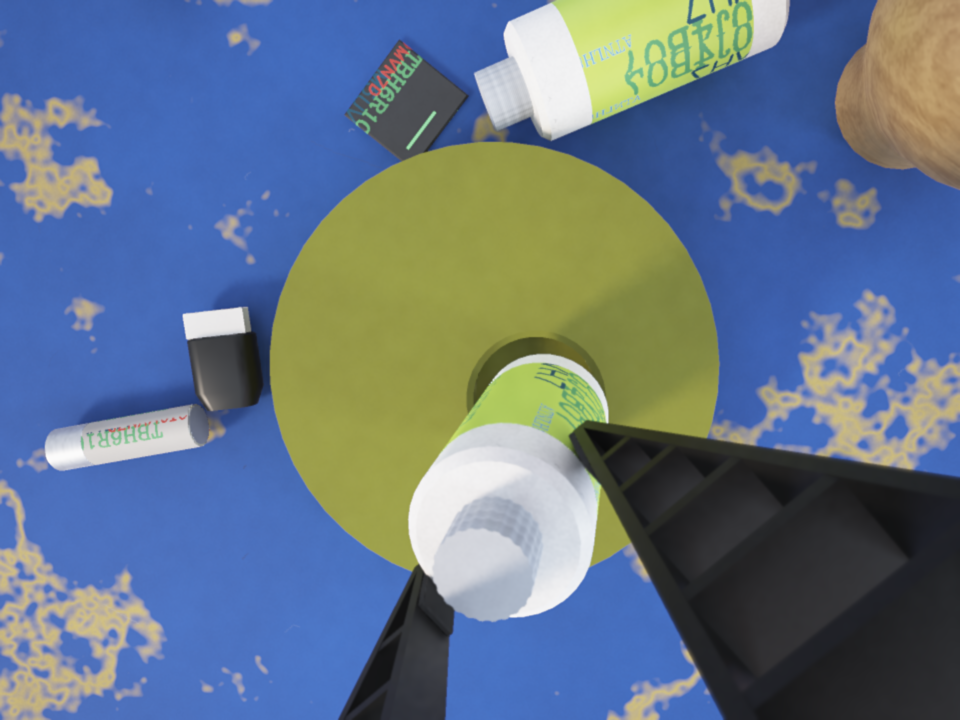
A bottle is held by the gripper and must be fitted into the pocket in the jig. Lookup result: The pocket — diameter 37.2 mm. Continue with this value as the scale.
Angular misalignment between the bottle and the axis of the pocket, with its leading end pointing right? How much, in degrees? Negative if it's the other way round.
9.2

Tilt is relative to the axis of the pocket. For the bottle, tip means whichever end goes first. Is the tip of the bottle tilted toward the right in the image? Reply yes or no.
yes

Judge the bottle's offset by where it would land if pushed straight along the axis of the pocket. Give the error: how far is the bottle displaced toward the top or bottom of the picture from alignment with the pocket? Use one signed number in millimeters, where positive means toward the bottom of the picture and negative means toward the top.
+1.7 mm

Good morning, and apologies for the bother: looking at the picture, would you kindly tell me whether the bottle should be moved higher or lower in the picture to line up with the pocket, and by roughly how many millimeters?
Higher, by 1.7 mm

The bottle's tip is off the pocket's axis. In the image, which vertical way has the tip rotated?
Up

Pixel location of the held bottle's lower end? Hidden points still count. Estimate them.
(545, 412)

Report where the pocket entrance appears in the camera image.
(535, 400)

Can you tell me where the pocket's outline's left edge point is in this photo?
(473, 399)

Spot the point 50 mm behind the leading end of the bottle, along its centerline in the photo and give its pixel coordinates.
(516, 488)

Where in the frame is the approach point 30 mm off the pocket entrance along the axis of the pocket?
(538, 420)

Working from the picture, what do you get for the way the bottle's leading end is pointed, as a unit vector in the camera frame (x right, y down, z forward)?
[0.22, -0.25, 0.94]

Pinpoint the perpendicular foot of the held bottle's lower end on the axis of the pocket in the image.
(536, 406)

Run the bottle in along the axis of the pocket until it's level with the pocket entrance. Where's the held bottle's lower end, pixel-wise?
(544, 405)
